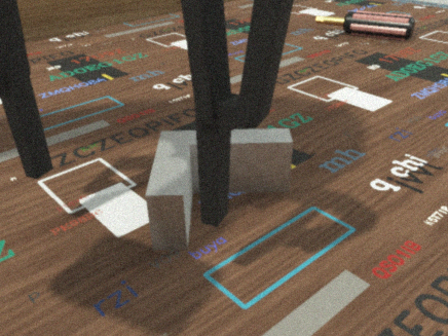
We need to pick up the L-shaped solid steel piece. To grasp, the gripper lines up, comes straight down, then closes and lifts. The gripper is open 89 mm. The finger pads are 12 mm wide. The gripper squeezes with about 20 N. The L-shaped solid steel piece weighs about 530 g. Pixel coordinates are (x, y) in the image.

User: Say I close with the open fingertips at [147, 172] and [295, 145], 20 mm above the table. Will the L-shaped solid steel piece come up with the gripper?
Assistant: Yes
